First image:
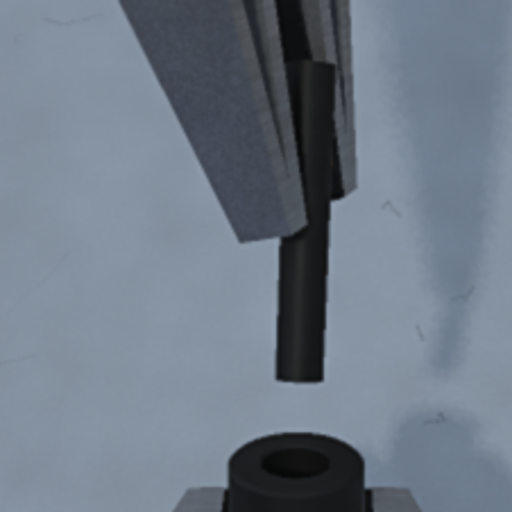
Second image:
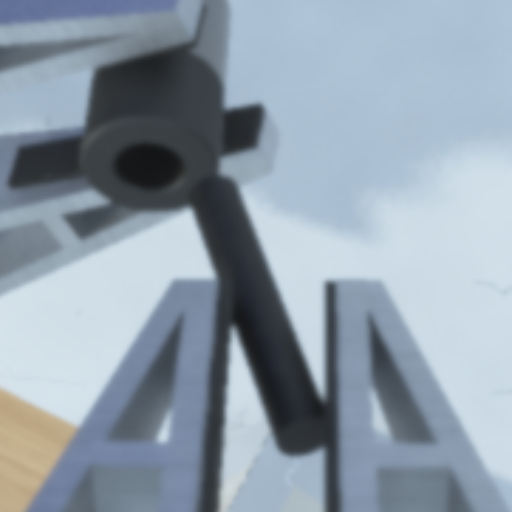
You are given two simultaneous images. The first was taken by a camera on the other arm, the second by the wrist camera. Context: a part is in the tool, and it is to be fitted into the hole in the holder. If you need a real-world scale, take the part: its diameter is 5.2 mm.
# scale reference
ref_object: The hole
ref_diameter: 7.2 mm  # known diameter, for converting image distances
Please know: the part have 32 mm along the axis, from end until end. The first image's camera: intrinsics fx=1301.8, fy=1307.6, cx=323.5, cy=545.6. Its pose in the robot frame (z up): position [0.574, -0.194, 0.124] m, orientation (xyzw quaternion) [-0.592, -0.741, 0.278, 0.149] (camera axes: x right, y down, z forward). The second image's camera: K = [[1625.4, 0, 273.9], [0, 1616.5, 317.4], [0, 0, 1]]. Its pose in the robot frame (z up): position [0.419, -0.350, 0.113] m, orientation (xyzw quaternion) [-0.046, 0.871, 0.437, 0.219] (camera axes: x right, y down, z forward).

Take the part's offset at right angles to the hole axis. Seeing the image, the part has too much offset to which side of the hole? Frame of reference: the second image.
The right
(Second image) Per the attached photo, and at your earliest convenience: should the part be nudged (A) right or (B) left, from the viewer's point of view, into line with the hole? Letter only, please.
B
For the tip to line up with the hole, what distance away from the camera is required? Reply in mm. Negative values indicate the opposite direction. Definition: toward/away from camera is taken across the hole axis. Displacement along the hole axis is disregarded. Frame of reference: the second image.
3.4
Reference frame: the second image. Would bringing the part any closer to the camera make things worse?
Yes
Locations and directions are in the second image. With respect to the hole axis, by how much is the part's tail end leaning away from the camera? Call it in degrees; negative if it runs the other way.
-7
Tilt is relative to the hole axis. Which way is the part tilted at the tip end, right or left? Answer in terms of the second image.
Left
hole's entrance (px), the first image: (296,461)
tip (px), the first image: (299,380)
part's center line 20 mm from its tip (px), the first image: (306,187)
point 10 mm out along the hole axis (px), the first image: (294,372)
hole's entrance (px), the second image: (149,168)
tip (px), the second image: (213,194)
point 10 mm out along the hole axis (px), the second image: (141,242)
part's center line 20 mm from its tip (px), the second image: (267,337)
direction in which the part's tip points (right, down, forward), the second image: [-0.27, -0.71, 0.65]
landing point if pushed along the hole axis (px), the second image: (217,152)
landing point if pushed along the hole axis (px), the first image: (299,429)
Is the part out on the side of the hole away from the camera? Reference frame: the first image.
Yes
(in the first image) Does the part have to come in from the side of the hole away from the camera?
Yes
